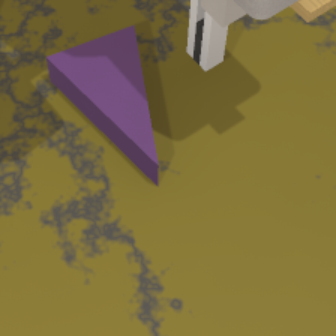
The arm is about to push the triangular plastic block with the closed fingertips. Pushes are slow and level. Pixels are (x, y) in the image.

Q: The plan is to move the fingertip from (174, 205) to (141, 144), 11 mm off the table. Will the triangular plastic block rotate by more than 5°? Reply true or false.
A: false
